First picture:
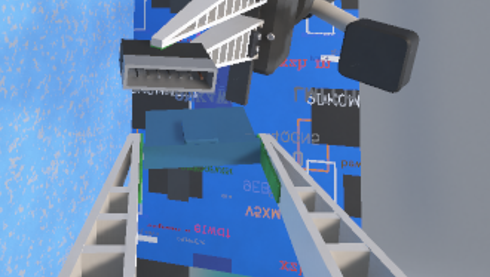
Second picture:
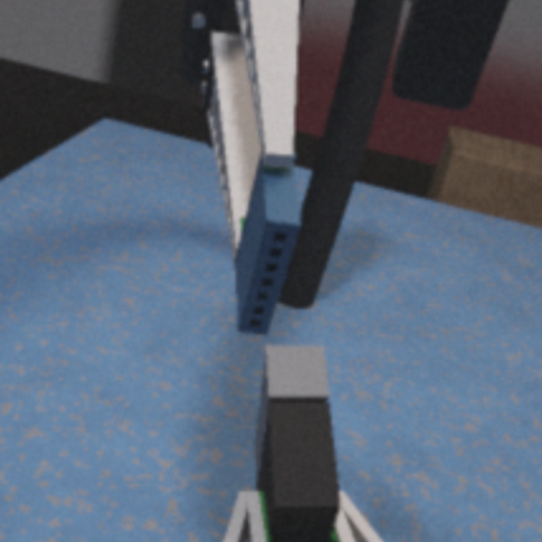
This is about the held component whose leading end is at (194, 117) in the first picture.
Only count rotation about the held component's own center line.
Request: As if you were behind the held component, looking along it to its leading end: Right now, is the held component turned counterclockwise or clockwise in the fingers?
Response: Counterclockwise

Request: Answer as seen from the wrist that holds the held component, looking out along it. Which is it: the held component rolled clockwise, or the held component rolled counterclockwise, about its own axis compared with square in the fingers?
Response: Counterclockwise

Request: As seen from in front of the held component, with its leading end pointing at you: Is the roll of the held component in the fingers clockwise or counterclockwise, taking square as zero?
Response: Clockwise

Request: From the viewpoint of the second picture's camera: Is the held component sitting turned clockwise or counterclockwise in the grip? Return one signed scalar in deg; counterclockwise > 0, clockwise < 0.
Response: -3
